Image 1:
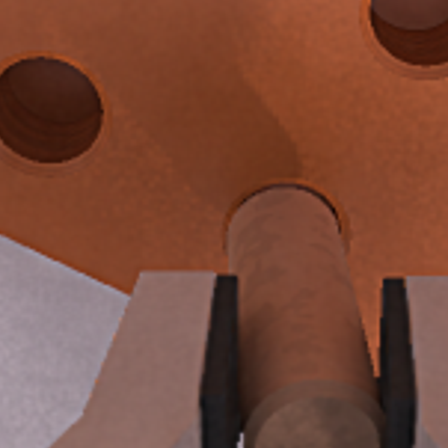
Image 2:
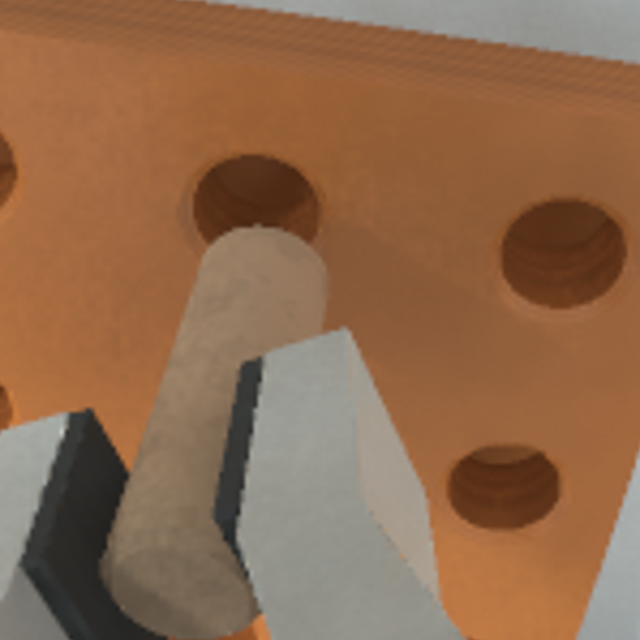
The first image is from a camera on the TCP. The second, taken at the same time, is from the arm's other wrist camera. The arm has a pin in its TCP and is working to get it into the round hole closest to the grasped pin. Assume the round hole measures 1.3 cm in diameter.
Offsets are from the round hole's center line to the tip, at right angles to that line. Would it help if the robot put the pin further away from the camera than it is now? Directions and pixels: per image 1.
Yes
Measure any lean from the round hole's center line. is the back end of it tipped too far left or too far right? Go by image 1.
right
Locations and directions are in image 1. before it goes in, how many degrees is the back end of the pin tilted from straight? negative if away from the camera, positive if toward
+2°
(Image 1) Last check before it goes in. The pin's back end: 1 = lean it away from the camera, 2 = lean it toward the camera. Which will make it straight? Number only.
1
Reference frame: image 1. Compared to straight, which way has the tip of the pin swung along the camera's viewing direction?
Away from the camera
